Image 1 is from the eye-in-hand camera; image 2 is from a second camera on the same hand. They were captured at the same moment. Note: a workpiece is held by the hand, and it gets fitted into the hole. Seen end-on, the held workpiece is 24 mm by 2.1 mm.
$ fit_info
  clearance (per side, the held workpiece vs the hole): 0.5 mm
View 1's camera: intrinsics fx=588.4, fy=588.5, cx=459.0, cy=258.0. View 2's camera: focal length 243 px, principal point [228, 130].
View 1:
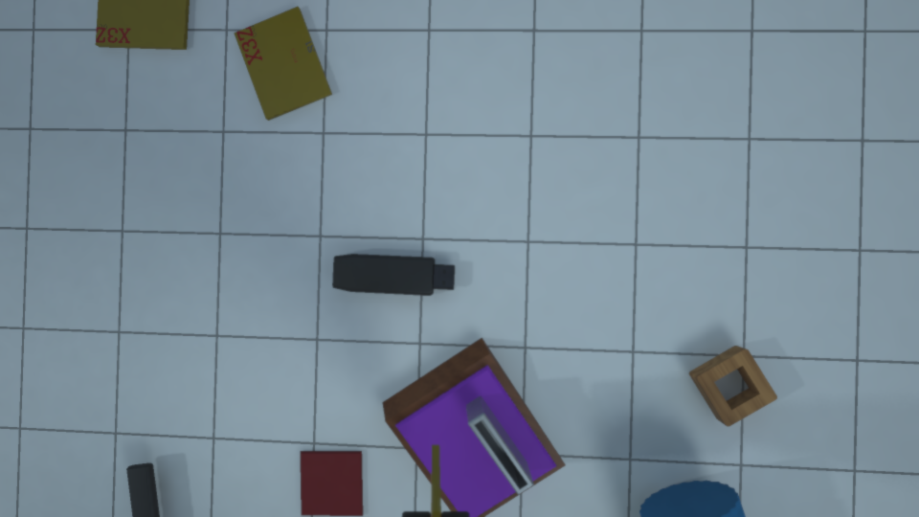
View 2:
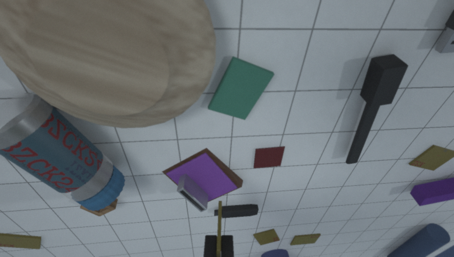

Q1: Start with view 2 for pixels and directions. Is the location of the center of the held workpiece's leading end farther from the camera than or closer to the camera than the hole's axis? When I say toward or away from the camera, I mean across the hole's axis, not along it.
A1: closer
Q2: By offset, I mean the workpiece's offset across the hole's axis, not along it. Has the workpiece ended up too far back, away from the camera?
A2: No
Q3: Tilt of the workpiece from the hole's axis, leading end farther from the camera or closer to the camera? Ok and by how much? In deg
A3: 0.5 degrees closer
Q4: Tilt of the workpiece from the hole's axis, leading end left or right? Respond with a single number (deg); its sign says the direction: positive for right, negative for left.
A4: 0.4
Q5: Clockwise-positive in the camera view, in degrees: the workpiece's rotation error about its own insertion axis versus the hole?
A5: 34.8°
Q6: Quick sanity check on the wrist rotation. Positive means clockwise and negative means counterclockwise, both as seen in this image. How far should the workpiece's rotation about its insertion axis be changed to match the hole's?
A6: -34.8°
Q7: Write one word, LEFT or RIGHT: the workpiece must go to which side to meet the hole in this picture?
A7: LEFT
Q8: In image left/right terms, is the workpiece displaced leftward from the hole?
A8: No
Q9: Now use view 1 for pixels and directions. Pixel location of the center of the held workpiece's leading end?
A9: [435, 485]
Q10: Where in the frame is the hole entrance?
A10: [501, 454]
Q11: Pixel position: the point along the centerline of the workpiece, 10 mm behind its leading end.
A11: [435, 505]
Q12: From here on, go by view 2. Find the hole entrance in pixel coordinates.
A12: [192, 200]
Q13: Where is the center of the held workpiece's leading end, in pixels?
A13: [220, 212]
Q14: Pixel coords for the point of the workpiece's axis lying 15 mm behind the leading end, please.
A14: [219, 233]
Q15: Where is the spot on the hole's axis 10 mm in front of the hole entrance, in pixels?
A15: [190, 212]
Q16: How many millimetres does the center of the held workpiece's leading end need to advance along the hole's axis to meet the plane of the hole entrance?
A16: 11.8 mm
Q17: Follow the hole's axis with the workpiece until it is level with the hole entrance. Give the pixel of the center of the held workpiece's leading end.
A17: [220, 198]
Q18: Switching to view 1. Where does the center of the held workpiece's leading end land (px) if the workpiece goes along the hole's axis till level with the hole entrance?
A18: [435, 464]
